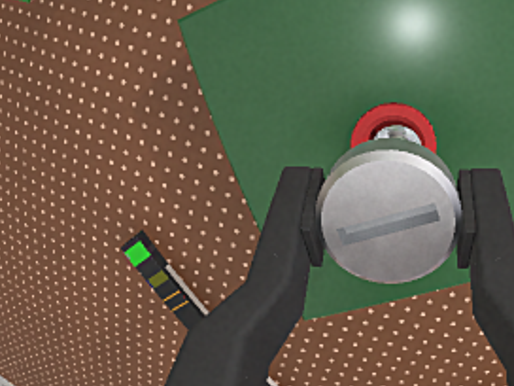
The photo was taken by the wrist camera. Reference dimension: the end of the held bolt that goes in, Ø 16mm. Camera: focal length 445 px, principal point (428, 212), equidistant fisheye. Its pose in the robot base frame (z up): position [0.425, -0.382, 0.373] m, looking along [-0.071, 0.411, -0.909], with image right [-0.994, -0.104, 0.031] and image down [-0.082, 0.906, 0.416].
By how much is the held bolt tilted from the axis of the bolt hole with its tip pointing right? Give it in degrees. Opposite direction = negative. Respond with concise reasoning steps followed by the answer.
Tip at (397, 148)
50 mm back along its center line: (388, 217)
If it were straight, that would be at (388, 217)
The difference has a component of 0.0 px right
At about 4.79 px/mm, that's 0.0 / 4.79 = 0.0 mm
Its rear end leans asin(0.0 / 50) = 0° that way
Answer: 0
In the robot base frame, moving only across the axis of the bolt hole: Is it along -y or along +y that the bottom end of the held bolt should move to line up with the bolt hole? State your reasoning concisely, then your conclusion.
Move right ≈ -1.3 mm, along [-1.00, 0.06, 0.00]
Move to the far side ≈ 2.0 mm, along [0.06, 1.00, 0.00]
y: -1.3 × 0.06 + 2.0 × 1.0 = 1.9 mm
Answer: +y
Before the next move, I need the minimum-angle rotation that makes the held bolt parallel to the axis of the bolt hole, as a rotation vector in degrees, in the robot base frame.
[0, 0, 0]
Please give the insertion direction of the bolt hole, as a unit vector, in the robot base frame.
[0.00, 0.00, -1.00]
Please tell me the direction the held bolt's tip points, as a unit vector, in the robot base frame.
[0.00, 0.00, -1.00]
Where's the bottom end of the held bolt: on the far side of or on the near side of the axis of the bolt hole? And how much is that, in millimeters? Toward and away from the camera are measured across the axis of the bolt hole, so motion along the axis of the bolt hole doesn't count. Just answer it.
2.0 mm to the near side
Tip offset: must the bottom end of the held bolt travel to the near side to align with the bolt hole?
no
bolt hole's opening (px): (393, 146)
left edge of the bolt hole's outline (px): (367, 143)
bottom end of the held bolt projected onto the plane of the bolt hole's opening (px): (397, 141)
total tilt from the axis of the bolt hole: 0°
